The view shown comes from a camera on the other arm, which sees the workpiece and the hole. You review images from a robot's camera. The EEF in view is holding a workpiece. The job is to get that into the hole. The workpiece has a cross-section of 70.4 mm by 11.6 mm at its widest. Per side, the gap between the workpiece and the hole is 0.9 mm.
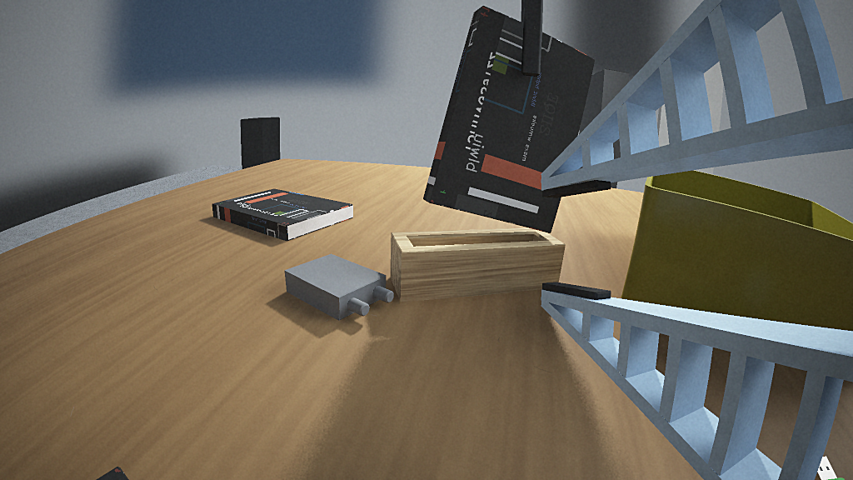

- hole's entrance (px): (480, 238)
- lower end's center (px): (490, 217)
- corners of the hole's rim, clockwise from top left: (408, 236), (534, 231), (546, 239), (414, 245)
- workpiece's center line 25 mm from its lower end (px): (503, 169)
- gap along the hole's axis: 11 mm
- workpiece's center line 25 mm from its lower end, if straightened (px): (494, 168)
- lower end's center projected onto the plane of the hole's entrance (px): (487, 237)
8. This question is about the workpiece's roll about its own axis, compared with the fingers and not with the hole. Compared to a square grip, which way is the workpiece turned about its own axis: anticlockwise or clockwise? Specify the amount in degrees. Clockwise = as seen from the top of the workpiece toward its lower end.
23 deg anticlockwise
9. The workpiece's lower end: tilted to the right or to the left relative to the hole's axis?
left
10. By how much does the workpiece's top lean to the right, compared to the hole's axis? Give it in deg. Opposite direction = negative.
10
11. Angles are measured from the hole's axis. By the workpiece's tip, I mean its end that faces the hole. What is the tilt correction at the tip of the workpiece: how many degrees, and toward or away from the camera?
11° away from the camera
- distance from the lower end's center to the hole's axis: 4 mm
